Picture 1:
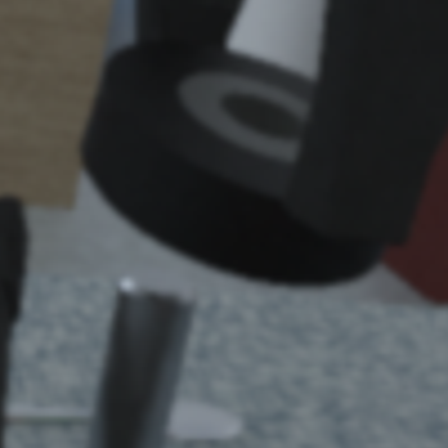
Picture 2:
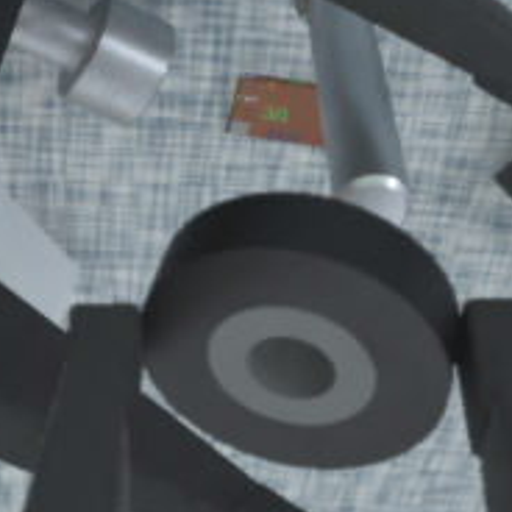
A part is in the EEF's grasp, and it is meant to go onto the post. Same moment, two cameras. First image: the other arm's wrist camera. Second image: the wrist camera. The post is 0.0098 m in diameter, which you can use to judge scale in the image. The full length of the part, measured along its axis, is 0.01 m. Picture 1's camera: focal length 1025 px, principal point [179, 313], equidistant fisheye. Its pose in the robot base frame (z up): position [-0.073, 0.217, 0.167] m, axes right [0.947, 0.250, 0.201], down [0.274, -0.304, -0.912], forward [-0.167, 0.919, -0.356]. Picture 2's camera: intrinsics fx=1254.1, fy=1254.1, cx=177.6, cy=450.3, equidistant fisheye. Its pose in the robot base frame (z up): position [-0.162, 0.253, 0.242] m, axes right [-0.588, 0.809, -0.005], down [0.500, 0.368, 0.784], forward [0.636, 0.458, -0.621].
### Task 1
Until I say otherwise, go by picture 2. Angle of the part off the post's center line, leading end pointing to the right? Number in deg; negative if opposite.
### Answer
15
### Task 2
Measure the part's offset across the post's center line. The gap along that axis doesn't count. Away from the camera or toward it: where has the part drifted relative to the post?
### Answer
Away from it
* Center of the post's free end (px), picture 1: [159, 280]
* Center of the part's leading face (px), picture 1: [233, 194]
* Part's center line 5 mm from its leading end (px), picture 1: [248, 155]
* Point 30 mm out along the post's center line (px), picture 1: [212, 34]
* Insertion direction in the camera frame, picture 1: [-0.20, 0.91, 0.36]
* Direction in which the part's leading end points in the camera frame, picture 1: [-0.31, 0.77, 0.56]
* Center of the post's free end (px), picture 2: [373, 210]
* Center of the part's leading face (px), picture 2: [309, 305]
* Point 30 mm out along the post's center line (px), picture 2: [402, 397]
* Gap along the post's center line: 14.0 mm
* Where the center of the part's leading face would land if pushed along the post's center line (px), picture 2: [301, 225]
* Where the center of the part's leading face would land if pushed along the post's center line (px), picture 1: [206, 310]
